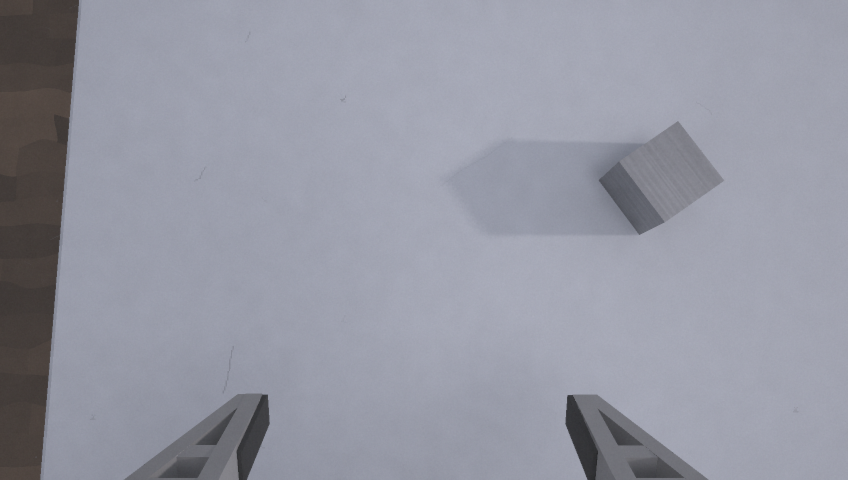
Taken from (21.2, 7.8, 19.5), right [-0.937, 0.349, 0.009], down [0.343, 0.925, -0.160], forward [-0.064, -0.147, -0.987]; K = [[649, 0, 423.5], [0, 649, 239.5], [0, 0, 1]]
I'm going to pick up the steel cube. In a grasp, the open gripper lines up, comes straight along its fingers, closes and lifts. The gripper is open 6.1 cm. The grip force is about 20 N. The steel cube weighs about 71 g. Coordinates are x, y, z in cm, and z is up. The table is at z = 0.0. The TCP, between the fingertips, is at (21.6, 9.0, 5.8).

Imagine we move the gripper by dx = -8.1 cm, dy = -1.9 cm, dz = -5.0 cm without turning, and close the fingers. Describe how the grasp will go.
It slips out as the fingers close.

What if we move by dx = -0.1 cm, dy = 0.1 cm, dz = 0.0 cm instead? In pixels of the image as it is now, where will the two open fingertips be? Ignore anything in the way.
(277, 413) and (574, 413)
